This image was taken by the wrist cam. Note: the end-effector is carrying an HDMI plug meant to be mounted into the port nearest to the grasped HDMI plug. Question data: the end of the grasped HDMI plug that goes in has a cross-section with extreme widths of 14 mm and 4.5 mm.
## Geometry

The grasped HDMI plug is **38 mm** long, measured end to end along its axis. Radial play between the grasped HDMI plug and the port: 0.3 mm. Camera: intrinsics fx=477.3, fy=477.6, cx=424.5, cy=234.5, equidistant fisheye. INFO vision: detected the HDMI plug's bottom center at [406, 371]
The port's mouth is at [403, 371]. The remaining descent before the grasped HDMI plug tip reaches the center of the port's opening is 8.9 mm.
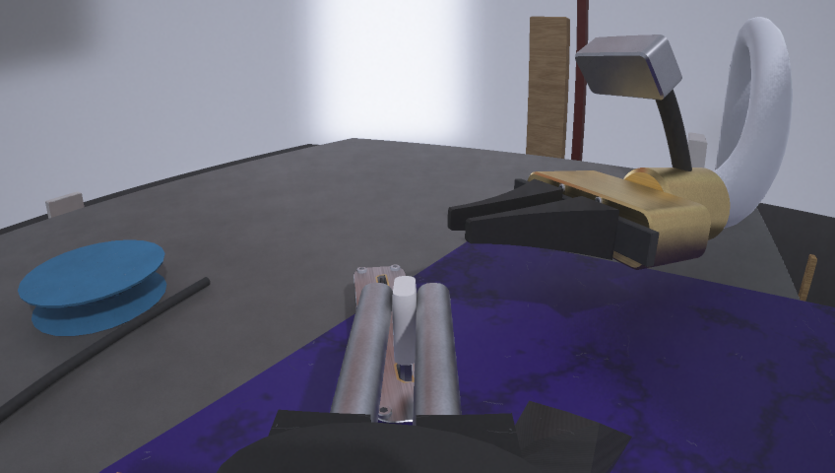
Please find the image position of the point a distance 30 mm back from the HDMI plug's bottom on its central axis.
[404, 304]
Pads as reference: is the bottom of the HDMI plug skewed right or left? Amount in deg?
0°
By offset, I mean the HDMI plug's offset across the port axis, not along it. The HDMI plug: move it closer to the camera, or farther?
Farther
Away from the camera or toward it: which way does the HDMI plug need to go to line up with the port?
away
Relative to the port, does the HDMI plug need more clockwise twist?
No.
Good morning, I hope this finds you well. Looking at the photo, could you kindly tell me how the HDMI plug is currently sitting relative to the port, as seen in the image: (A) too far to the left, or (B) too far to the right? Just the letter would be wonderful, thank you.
B
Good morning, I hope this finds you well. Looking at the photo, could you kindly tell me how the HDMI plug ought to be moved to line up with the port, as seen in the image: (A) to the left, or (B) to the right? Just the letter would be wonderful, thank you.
A
